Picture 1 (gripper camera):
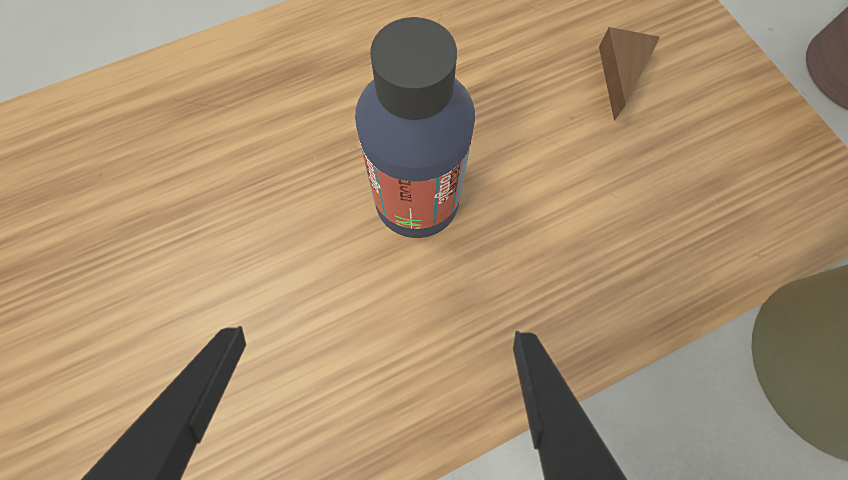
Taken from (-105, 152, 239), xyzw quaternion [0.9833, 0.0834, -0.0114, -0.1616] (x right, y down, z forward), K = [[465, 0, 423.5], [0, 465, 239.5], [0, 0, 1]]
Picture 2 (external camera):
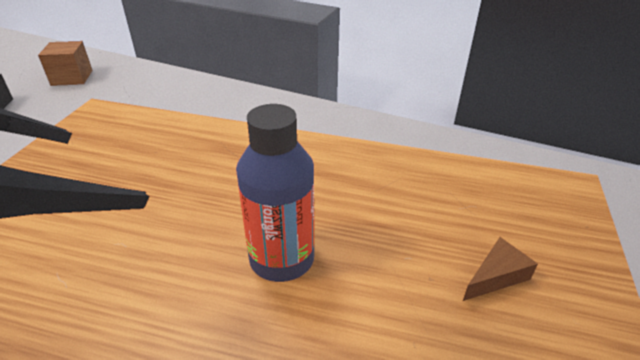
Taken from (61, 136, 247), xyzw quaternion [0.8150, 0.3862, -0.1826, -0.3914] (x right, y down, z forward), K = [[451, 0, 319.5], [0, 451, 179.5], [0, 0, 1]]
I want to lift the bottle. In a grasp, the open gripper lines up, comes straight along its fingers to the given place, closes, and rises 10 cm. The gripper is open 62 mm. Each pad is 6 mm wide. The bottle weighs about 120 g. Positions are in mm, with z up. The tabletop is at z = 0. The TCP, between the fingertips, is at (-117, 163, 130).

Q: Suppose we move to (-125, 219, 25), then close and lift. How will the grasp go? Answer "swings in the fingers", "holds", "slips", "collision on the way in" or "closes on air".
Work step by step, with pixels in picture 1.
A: Open fingertips: (340, 244) and (468, 246)
Their height above the table: 25 mm
Way in: clear.
Between the pads: nothing. They close 14 mm short of it.
Answer: closes on air
